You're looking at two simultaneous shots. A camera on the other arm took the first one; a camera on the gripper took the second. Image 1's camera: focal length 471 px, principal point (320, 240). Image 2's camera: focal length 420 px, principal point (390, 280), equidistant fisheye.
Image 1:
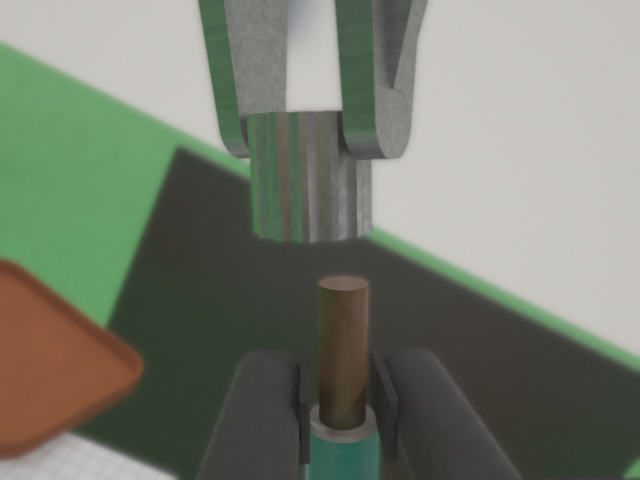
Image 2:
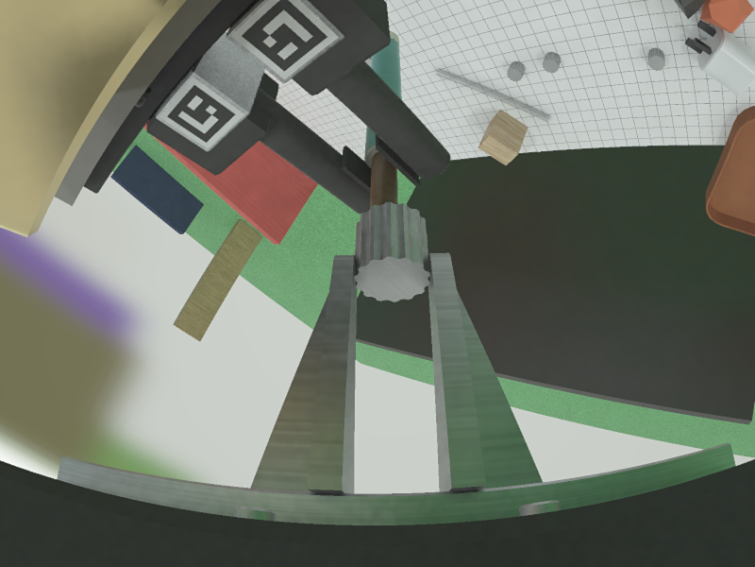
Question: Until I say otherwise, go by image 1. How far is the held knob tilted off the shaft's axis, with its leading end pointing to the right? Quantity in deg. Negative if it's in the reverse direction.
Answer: 2
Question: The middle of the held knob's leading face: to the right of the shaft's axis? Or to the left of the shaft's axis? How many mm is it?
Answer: 4.3 mm left
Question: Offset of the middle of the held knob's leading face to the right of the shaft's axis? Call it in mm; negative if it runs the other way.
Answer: -4.3
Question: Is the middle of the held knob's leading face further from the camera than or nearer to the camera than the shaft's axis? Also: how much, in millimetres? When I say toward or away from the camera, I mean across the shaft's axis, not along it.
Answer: 3.0 mm nearer
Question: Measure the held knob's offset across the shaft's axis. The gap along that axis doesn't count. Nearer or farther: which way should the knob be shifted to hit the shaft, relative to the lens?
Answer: Farther
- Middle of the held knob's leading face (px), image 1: (313, 229)
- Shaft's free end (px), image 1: (343, 282)
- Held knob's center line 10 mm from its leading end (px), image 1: (311, 156)
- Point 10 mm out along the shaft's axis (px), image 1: (344, 216)
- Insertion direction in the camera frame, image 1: [0.00, 0.98, 0.20]
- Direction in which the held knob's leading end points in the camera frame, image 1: [0.03, 0.97, 0.22]
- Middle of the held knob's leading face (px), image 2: (391, 227)
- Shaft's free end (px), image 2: (383, 214)
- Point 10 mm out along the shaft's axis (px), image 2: (383, 244)
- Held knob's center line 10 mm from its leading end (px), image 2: (391, 260)
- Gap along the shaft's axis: 8.6 mm
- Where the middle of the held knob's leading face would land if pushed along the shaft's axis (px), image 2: (391, 201)
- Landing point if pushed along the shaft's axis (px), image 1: (313, 288)
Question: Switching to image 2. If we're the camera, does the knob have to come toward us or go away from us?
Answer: away from us
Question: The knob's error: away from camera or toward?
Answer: Toward the camera.
